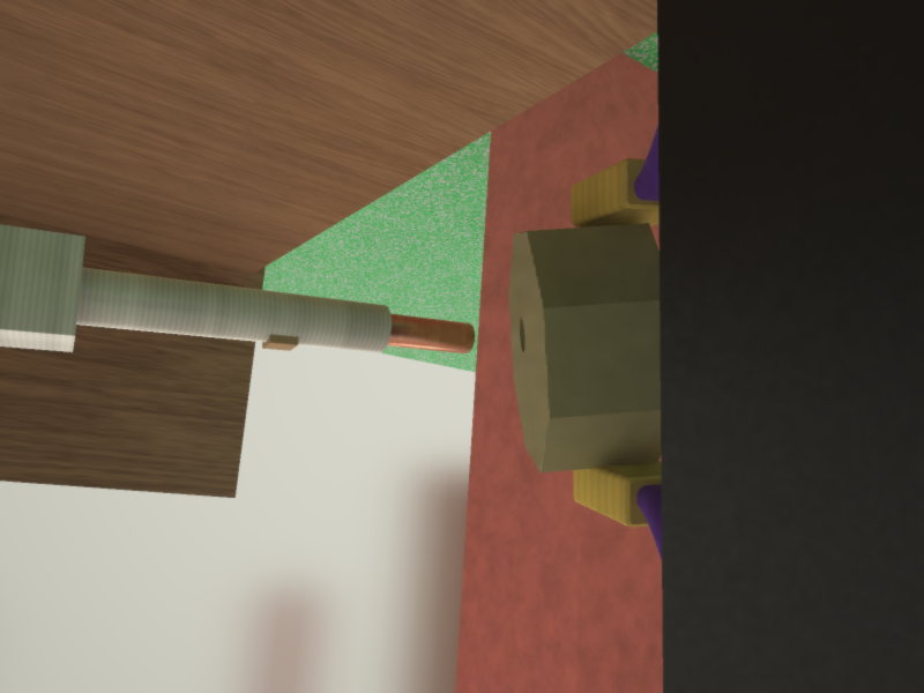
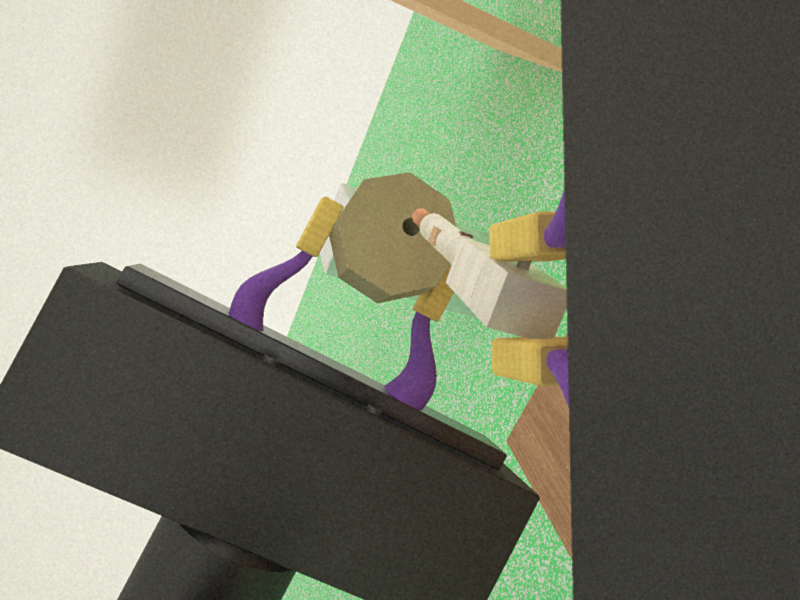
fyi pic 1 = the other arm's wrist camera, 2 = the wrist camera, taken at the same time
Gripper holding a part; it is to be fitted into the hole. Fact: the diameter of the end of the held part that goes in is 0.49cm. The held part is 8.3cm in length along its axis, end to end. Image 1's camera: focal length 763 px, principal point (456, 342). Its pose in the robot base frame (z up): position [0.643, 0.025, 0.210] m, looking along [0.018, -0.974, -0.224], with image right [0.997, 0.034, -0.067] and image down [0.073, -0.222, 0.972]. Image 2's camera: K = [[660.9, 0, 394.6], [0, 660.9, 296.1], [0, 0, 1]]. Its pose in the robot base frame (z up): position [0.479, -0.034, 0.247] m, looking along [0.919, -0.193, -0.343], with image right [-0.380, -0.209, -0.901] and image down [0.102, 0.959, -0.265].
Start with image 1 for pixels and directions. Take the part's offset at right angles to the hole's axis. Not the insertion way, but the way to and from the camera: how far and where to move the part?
0.9 mm closer to the camera
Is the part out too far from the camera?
Yes
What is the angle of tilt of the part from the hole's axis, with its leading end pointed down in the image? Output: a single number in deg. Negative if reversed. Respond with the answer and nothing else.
9
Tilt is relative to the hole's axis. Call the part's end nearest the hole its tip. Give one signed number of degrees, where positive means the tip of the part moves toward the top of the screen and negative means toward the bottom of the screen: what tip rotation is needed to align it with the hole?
9
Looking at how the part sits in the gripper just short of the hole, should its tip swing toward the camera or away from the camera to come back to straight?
Its tip should swing 24° toward the camera.
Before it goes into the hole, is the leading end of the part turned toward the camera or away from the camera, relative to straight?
away
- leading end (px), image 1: (467, 338)
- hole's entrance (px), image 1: (522, 334)
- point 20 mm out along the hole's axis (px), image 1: (396, 343)
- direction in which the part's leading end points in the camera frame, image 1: [0.89, 0.09, 0.45]
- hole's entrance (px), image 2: (411, 226)
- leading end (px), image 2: (420, 216)
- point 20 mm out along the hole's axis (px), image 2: (431, 208)
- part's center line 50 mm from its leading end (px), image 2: (472, 260)
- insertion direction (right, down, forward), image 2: [-0.24, 0.14, 0.96]
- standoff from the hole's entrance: 8.6 mm
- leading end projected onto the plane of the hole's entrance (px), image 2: (412, 224)
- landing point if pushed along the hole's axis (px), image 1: (521, 334)
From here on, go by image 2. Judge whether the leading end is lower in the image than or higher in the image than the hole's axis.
higher
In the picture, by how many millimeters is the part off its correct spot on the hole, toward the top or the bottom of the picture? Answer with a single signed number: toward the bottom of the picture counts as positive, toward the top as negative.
-0.8 mm
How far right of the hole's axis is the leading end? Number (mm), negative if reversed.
0.4
